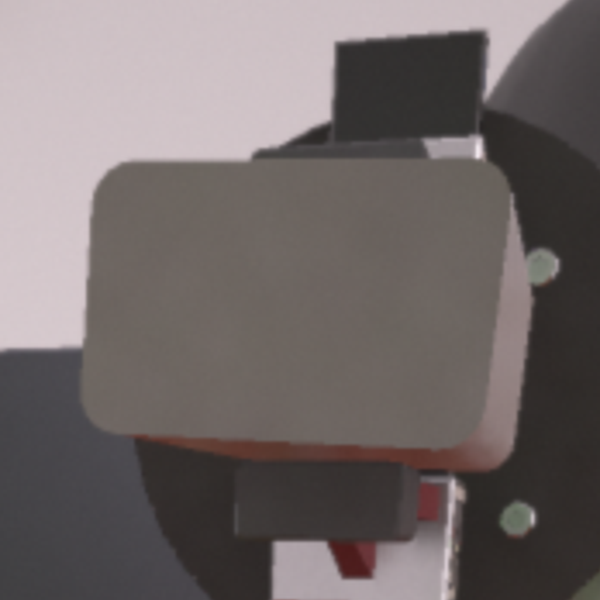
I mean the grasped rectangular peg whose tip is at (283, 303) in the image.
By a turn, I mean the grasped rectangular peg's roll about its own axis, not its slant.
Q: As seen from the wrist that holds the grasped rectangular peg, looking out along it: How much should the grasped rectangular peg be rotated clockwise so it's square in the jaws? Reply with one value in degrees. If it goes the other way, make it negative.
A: 3
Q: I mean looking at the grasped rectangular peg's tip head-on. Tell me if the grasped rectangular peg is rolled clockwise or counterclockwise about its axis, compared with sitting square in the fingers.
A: clockwise
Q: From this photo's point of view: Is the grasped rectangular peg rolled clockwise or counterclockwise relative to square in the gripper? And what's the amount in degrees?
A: clockwise, 3°
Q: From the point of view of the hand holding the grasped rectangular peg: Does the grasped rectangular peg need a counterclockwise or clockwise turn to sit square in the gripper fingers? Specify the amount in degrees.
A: clockwise, 3°
